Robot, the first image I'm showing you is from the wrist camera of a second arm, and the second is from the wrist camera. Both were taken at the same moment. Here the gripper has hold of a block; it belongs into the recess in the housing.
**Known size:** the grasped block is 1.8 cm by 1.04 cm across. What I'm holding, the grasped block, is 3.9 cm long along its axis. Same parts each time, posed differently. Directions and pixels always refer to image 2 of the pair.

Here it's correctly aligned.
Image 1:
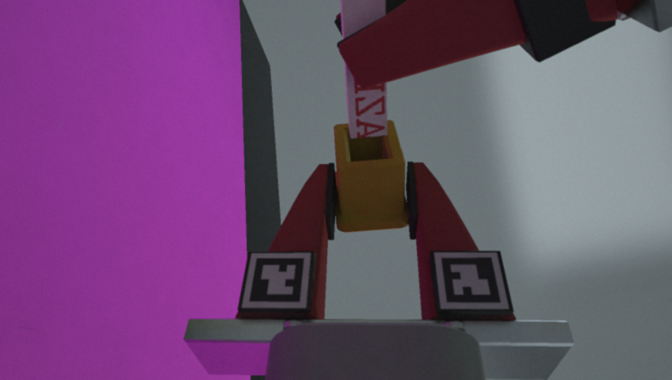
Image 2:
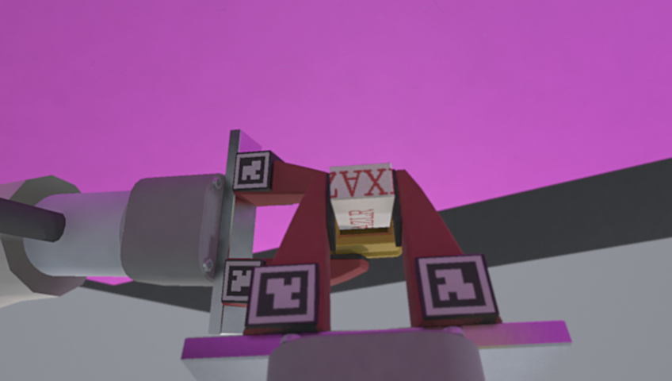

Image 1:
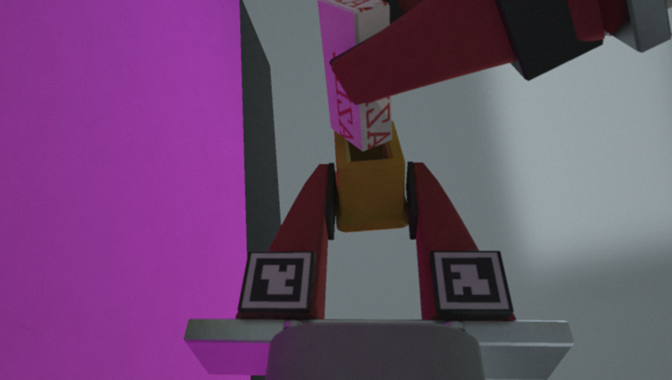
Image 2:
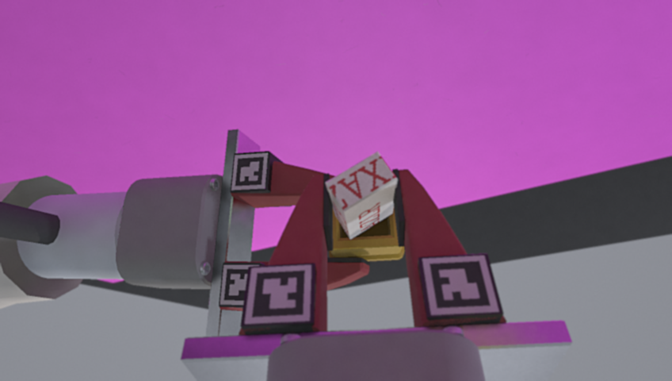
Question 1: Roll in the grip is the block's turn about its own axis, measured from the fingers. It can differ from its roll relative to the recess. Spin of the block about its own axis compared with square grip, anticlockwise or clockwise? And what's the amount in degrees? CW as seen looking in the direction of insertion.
anticlockwise, 29°
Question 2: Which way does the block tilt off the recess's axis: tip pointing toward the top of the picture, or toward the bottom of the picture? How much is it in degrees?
down, 1°
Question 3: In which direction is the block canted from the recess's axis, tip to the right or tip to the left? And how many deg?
0°

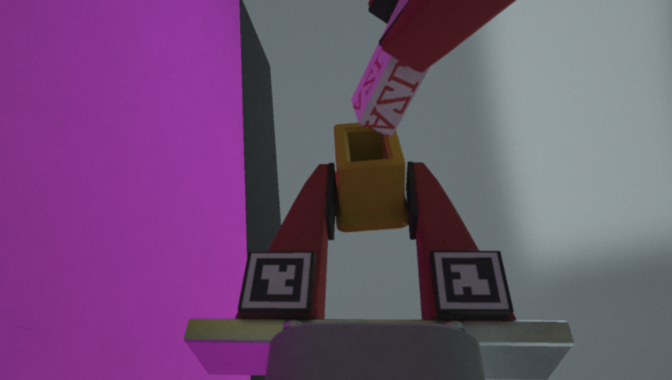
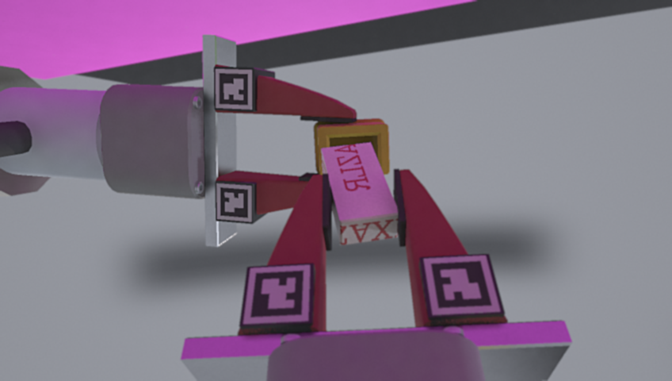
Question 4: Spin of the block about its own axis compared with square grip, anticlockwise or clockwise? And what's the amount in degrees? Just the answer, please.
clockwise, 3°
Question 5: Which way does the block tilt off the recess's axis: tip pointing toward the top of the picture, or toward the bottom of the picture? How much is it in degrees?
up, 29°
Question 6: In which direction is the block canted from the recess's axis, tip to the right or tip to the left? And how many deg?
left, 7°

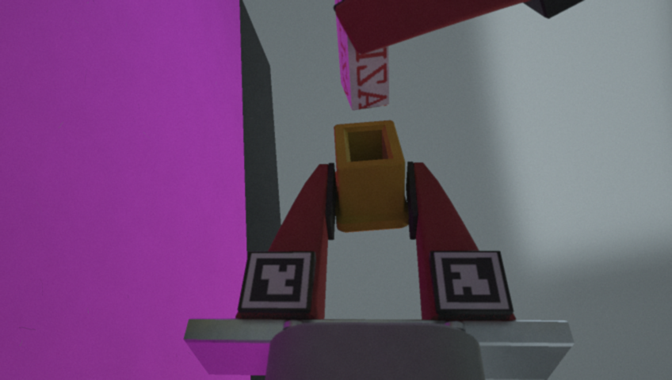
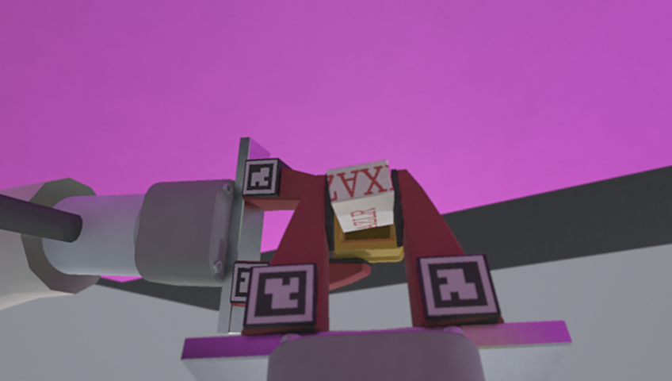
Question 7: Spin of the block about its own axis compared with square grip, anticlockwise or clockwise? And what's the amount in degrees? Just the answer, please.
anticlockwise, 6°
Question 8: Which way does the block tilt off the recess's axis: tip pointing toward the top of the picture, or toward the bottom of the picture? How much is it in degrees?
0°
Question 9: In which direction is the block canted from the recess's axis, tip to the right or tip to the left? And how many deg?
right, 1°
